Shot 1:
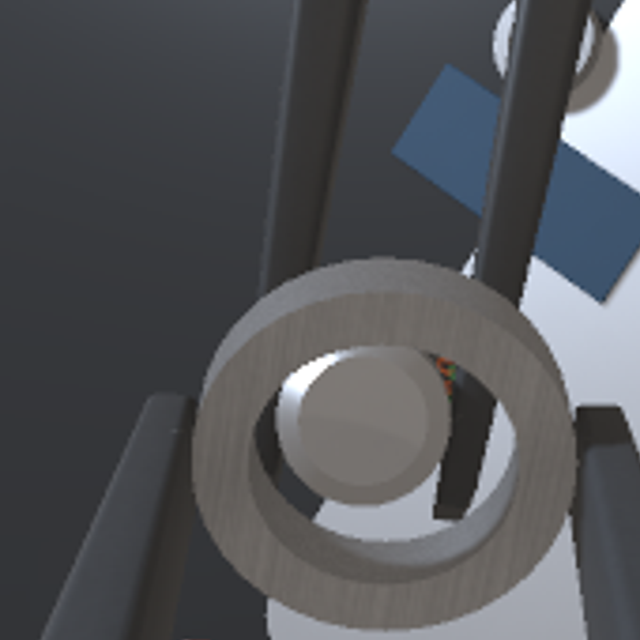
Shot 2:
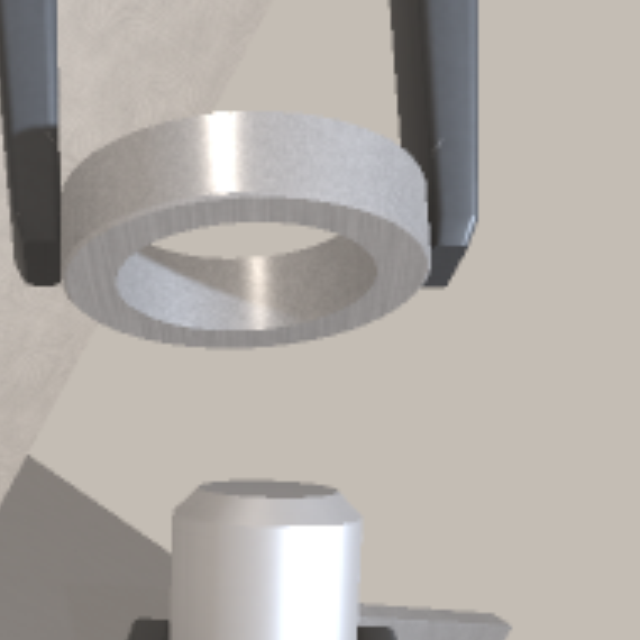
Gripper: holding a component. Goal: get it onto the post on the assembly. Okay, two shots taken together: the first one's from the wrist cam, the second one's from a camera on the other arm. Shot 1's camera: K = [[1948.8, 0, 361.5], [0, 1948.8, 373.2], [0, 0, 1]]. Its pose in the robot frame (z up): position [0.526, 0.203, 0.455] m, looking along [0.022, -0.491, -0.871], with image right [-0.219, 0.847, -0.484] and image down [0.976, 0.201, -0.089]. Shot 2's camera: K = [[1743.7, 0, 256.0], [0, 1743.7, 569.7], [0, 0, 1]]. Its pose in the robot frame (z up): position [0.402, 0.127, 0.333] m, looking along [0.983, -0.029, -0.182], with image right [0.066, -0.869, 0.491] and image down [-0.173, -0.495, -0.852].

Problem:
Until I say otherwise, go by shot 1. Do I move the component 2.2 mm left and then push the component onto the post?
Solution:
Not yet. Tilt the component's tail end 24.7° up in the image, pivoting on its leading end. Then make that move, and guide it straight on.
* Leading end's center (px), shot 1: (384, 428)
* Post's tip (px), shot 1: (362, 420)
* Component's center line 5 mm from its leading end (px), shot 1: (383, 460)
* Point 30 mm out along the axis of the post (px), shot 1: (346, 440)
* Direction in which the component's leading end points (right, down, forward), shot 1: [0.02, -0.44, 0.90]
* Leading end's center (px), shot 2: (246, 280)
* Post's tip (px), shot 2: (268, 488)
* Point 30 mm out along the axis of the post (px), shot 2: (281, 83)
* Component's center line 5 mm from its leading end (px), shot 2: (243, 219)
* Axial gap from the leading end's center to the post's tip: 15.7 mm
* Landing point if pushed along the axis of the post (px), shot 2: (240, 488)
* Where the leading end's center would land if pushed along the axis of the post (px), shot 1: (389, 419)
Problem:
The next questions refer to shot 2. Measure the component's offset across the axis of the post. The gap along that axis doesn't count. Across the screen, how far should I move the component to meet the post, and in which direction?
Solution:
2.1 mm to the right
